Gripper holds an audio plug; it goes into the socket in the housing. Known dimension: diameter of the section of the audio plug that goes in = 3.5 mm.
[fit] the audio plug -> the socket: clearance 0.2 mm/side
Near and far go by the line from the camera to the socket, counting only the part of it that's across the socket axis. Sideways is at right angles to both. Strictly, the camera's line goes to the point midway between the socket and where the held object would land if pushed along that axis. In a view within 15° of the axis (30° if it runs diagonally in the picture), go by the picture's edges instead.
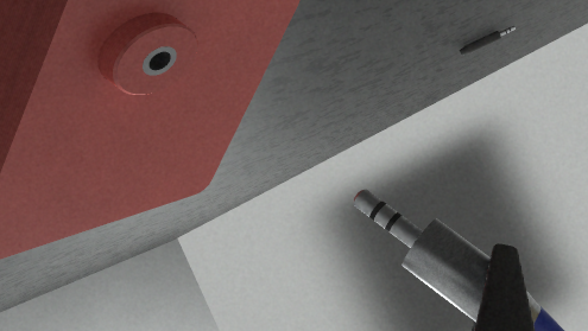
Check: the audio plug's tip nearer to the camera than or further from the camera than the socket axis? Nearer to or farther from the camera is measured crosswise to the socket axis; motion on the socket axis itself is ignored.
further
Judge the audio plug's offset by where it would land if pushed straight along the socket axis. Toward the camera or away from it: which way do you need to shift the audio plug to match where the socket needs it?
Toward
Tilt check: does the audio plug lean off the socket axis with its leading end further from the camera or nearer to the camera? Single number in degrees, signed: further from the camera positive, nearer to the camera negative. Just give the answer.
0.0
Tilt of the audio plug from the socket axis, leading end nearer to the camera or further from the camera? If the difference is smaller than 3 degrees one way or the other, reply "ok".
ok
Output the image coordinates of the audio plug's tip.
[358, 195]
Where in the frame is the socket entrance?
[159, 60]
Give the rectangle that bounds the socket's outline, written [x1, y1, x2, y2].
[148, 51, 170, 70]
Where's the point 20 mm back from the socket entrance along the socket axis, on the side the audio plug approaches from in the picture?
[241, 122]
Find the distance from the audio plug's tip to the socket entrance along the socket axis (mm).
42.3 mm
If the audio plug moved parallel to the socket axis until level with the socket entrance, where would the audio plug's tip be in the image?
[189, 69]
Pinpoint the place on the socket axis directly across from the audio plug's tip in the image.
[341, 197]
